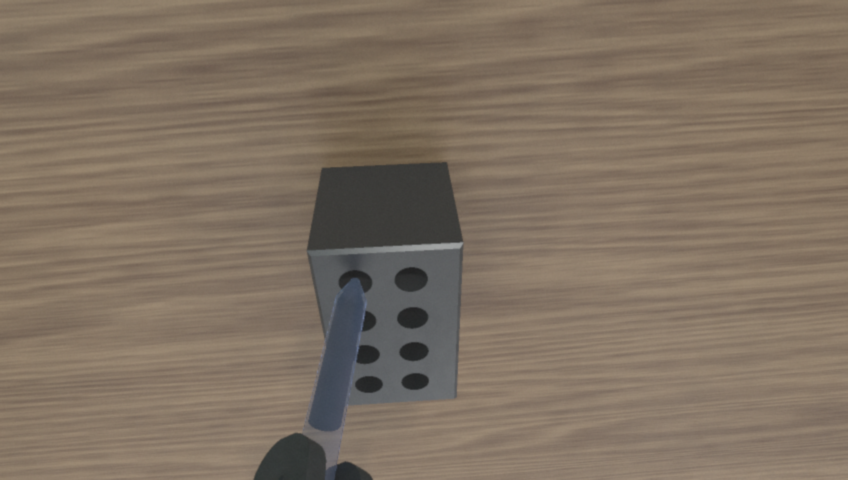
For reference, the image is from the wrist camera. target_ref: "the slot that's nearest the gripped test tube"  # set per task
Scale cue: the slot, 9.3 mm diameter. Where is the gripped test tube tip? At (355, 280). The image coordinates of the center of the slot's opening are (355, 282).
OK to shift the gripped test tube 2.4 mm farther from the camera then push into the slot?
No. Swing the gripped test tube's back end 6.4° right and 4.2° closer to the camera, pivoting on its tip. Then make that move, and slide it straight in.
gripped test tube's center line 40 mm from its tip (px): (325, 418)
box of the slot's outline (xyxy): [338, 270, 372, 294]
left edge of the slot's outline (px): (338, 282)
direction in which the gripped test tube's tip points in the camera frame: [0.05, -0.66, 0.75]
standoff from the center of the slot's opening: 1.7 mm
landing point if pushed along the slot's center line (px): (355, 276)
